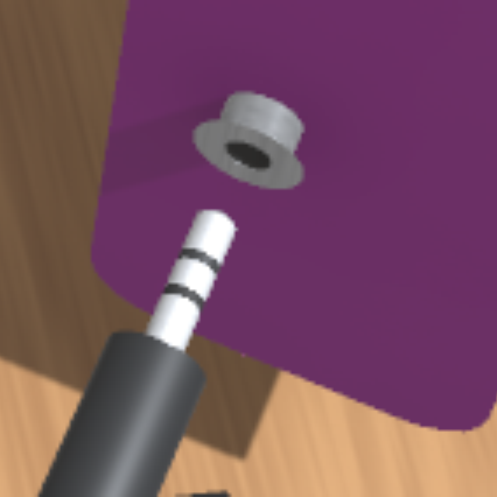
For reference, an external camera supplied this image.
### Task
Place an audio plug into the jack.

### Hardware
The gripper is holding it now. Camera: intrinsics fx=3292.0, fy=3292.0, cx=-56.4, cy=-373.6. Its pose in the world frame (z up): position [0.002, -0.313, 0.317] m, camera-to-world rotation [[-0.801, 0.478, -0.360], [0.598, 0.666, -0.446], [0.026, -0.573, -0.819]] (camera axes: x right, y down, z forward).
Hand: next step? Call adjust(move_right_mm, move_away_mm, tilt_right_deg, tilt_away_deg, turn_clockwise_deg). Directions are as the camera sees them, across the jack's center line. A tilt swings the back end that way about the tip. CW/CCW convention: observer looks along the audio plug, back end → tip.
adjust(0.2, 0.2, 0, 0, 0)

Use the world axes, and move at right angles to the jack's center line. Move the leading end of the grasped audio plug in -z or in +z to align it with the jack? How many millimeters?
-z, 0.2 mm

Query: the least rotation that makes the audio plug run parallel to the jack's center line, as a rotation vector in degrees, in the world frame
[0, 0, 0]

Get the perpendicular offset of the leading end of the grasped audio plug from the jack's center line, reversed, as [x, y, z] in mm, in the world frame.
[-0.1, 0.2, -0.2]

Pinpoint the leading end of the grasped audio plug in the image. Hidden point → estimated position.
(218, 217)

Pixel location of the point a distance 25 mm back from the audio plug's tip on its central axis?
(105, 479)

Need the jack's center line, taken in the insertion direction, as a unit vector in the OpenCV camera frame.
[0.40, -0.74, 0.53]

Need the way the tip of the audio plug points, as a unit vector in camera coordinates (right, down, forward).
[0.41, -0.74, 0.54]

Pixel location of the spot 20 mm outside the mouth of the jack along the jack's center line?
(162, 357)

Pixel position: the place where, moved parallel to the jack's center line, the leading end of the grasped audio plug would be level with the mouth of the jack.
(246, 152)

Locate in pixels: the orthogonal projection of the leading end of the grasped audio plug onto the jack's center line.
(220, 219)

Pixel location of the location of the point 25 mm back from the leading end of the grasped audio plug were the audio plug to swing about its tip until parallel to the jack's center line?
(106, 480)
